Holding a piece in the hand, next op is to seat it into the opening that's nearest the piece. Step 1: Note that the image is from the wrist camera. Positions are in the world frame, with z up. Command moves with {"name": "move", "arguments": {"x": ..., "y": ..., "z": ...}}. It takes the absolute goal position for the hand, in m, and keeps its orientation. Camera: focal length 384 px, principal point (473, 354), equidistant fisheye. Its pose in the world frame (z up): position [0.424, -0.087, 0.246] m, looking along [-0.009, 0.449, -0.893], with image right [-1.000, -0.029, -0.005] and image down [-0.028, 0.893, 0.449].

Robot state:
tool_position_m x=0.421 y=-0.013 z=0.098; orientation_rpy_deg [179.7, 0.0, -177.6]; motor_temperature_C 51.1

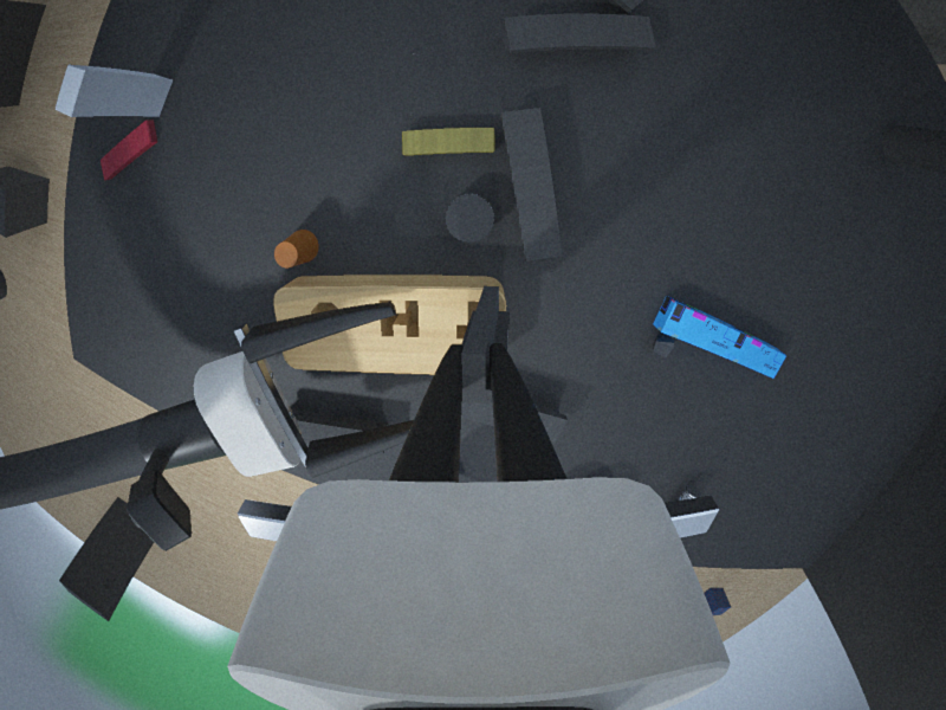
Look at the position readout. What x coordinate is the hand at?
0.421 m
